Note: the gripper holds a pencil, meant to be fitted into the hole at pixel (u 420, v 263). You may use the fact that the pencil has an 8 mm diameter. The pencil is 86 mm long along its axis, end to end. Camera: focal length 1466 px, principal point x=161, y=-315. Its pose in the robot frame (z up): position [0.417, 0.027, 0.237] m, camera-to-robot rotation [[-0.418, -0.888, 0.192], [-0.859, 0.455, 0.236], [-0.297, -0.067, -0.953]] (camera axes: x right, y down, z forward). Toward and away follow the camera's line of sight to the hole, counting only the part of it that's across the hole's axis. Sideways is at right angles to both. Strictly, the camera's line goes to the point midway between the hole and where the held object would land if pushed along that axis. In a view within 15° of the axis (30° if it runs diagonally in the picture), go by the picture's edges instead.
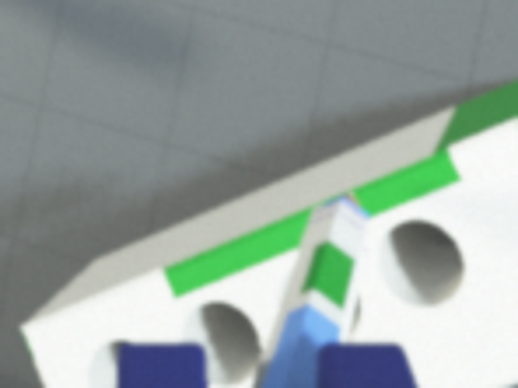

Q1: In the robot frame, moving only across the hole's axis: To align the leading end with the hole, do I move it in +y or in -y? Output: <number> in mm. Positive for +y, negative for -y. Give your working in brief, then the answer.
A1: Move right ≈ 12.0 mm, along [-0.80, -0.59, 0.00]
Move away from the camera ≈ 5.5 mm, along [-0.59, 0.80, 0.00]
y: 12.0 × -0.59 + 5.5 × 0.8 = -2.7 mm
So: -2.7
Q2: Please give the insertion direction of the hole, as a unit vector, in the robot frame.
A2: [0.00, 0.00, -1.00]
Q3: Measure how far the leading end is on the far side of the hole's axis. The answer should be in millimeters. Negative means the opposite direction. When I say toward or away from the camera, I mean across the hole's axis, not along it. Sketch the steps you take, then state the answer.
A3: Leading end at x=350, y=195, hole at x=420, y=263
Gap along the axis ≈ 8.0 mm
Pushed straight in, it lands at x=360, y=180
Its miss has a component of 39.8 px towards the camera
Scale that way ≈ 7.17 px/mm
Offset = 39.8 / 7.17 = 5.6 mm
So: -5.6
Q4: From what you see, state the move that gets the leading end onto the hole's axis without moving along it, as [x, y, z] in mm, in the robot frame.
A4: [-12.9, -2.7, 0.0]
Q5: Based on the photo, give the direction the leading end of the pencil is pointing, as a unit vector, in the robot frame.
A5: [0.09, 0.04, -1.00]
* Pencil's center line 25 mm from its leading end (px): x=328, y=268
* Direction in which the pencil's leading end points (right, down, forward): [0.22, 0.00, 0.97]
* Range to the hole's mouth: 21.6 cm
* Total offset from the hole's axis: 13.2 mm
